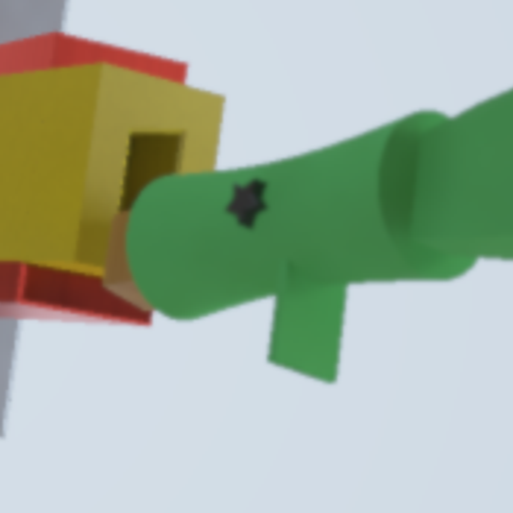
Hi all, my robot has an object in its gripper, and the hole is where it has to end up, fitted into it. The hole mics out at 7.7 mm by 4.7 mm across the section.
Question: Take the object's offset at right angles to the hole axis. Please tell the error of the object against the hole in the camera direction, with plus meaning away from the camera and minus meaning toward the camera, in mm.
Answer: -3.3 mm
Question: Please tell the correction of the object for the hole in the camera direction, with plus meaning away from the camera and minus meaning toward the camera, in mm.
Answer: +3.3 mm
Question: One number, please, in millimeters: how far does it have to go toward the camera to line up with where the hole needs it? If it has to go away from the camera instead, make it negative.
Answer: -3.3 mm
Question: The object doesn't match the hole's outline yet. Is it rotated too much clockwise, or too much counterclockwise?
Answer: It's rotated too much clockwise.
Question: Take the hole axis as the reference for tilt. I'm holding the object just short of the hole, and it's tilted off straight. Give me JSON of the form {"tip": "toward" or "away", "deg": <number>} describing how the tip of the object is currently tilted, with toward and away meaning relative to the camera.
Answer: {"tip": "toward", "deg": 2.4}
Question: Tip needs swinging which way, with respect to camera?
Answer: Away from the camera.
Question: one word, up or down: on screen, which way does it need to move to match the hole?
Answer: up
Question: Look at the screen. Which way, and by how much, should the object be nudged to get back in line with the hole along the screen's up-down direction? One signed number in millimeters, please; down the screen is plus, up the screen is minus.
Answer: -6.1 mm
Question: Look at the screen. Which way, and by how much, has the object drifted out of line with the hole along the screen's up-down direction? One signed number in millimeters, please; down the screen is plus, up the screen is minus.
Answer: +6.1 mm
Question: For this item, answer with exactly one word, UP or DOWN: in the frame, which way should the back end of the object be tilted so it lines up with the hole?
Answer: DOWN
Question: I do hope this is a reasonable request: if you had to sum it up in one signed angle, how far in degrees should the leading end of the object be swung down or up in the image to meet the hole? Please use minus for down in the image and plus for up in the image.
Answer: +8.6°
